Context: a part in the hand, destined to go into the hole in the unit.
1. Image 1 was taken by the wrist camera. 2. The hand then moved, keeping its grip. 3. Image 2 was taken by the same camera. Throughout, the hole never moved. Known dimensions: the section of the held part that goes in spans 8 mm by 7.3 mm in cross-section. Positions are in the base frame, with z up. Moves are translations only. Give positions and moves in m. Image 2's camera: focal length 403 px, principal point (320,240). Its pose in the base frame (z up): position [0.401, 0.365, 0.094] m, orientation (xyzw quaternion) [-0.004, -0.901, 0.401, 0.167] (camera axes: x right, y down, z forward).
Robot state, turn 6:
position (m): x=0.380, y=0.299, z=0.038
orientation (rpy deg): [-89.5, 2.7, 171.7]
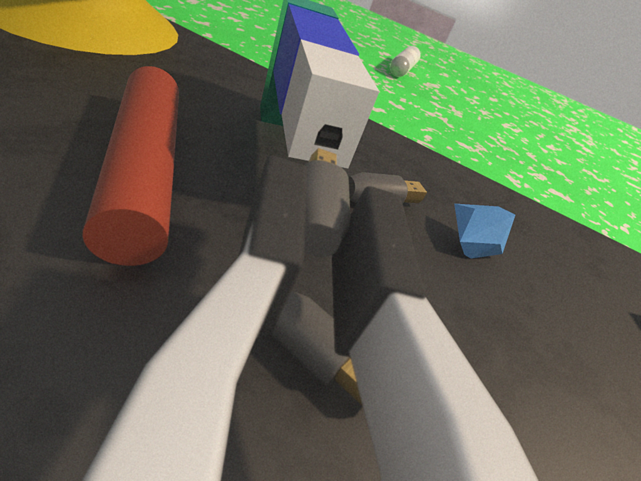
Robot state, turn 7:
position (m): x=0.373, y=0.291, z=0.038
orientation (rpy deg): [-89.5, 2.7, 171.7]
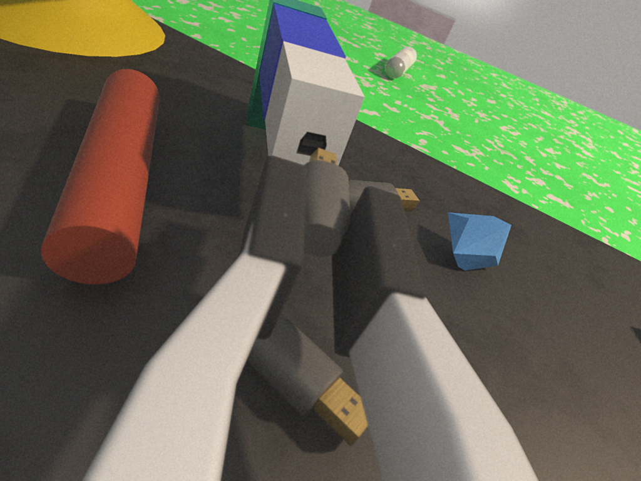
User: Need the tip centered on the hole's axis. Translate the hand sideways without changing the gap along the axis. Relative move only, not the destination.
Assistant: x=0.002, y=0.000, z=0.000

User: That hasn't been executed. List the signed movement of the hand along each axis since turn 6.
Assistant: x=-0.007, y=-0.008, z=0.000

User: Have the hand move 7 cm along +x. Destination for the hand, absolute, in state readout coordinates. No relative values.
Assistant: x=0.443, y=0.291, z=0.038

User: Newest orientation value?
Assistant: [-89.5, 2.7, 171.7]
